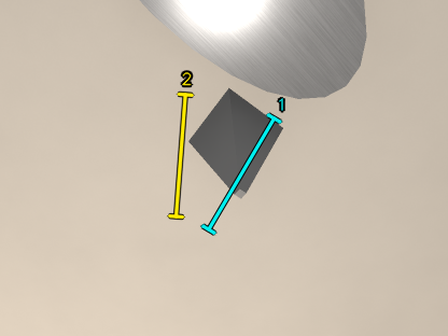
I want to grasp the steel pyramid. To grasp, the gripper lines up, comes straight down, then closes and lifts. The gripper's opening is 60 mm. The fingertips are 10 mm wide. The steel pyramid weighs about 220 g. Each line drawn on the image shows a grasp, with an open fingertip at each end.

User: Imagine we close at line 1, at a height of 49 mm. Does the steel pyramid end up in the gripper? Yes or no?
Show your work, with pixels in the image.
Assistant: Open fingertips: [208, 229] and [274, 118]
Way in: clear.
The fingers overlap it by 11 mm from their tips.
Width at the pads: 10 mm
Once gripped, the pads press on it about 15° from head-on.
Weight: about 220 g
Center of mass: [236, 148], 0 mm horizontally from the middle of where it's gripped
The pads can hold that.
Answer: Yes
